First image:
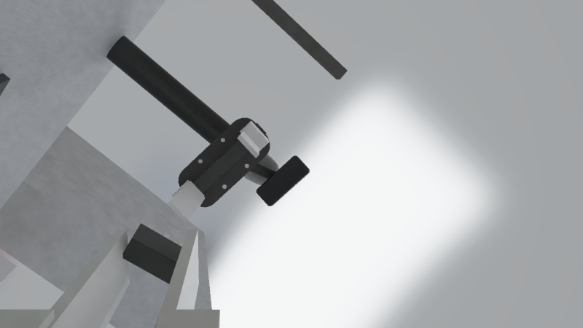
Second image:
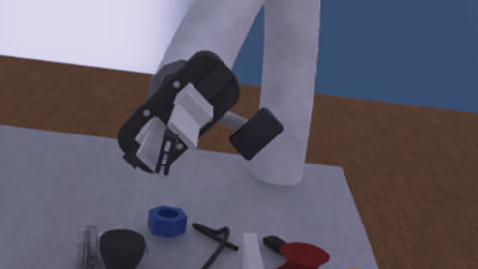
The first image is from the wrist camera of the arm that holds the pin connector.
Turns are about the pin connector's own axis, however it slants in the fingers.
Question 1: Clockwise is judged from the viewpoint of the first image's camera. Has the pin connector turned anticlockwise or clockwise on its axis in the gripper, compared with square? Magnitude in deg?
Clockwise, 32°

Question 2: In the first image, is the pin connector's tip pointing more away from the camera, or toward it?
Away
